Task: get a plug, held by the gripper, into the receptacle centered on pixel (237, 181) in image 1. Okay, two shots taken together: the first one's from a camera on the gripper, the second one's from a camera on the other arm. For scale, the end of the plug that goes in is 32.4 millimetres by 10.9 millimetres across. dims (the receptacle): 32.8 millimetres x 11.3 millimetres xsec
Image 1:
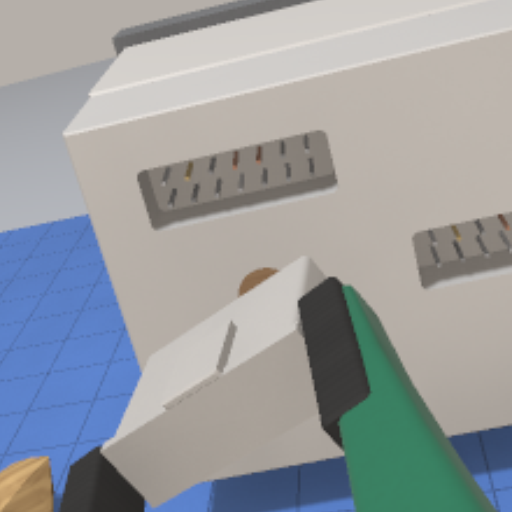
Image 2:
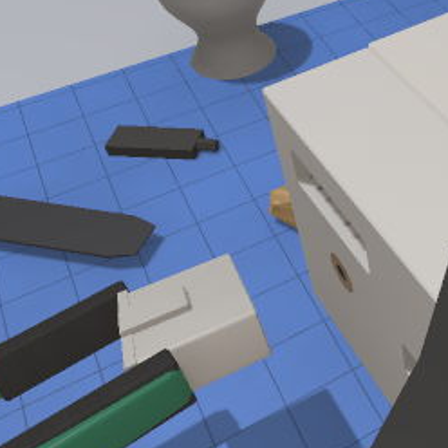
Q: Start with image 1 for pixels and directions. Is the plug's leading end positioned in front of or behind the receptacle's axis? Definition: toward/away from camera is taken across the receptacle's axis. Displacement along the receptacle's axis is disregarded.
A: Behind
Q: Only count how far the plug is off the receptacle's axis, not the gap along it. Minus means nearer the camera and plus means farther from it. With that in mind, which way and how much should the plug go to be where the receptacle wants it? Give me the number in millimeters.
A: -17 mm
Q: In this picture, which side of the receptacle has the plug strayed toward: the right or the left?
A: It has strayed toward the right.
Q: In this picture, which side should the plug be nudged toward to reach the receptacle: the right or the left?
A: It should be nudged toward the left.
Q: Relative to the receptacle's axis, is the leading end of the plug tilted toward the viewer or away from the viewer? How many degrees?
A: 1.9° toward
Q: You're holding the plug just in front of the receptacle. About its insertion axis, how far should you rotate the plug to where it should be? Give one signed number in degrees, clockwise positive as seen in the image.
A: +24.7°
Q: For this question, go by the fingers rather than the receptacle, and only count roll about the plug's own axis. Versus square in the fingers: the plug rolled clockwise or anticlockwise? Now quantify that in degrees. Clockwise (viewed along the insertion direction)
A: 0.3° clockwise
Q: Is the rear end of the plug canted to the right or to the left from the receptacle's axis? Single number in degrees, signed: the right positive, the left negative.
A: -5.9
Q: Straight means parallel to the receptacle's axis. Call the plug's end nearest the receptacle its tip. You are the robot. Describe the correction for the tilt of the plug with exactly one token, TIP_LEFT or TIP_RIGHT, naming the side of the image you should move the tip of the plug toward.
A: TIP_LEFT
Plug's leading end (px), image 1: x=245, y=332
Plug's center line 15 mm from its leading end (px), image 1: x=230, y=386
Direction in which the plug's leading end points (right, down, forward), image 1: [0.14, -0.39, 0.91]
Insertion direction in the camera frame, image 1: [0.03, -0.37, 0.93]
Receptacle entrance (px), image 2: x=328, y=208
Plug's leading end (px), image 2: x=249, y=300
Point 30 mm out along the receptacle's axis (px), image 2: x=185, y=279
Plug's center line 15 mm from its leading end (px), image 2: x=176, y=331
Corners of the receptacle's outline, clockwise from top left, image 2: x=289, y=145, x=364, y=240, x=370, y=276, x=297, y=182
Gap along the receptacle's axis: 0.020 m
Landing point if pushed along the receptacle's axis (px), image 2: x=334, y=255
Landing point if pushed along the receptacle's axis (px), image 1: x=248, y=276
